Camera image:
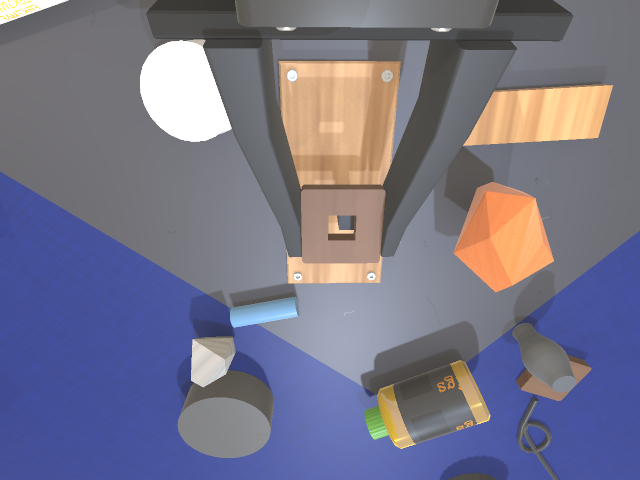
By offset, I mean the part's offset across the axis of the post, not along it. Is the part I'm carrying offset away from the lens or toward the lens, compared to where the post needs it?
It's offset toward the lens.
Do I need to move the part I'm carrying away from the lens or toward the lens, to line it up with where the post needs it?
I need to move it away from the lens.
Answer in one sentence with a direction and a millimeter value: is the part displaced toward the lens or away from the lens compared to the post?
It is displaced 1 mm toward the lens.
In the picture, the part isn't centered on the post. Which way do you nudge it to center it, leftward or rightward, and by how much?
Rightward, 3 mm
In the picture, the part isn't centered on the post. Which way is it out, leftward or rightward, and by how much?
Leftward, 3 mm
